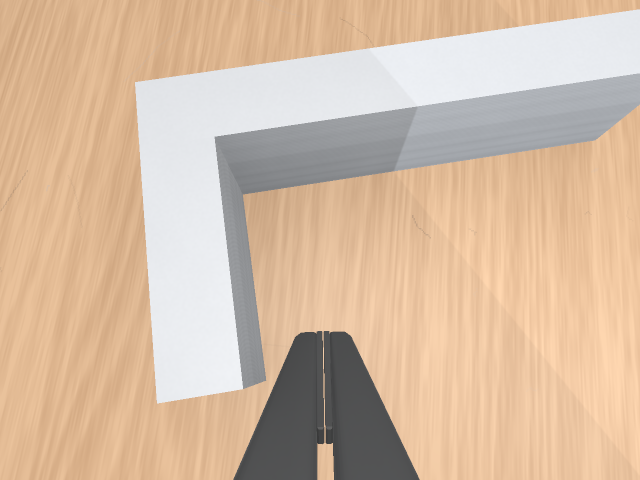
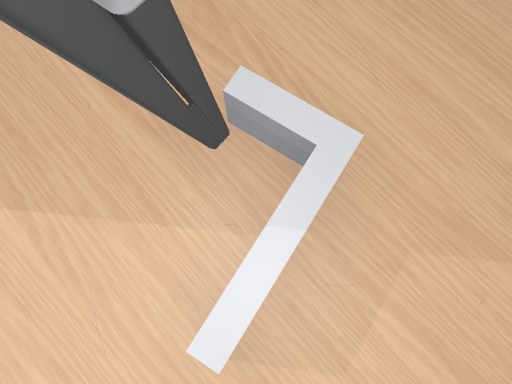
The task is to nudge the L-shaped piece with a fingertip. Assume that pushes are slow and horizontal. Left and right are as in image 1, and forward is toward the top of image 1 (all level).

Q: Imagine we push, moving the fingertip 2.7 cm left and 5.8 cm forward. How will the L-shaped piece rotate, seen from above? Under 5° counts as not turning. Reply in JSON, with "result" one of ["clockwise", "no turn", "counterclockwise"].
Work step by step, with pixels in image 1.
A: The push goes from (323, 338) to (219, 112).
In image 1, it goes mostly up.
The center of mass is at (345, 160). Projected to the push's height, it's at (344, 165).
The push's line passes left of the center of mass.
Pushing up, left of the center of mass, turns it clockwise.
Answer: {"result": "clockwise"}

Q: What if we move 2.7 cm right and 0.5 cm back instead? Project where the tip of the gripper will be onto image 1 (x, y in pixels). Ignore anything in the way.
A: (443, 361)

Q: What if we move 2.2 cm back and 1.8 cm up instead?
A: (323, 459)

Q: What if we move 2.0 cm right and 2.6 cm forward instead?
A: (403, 227)
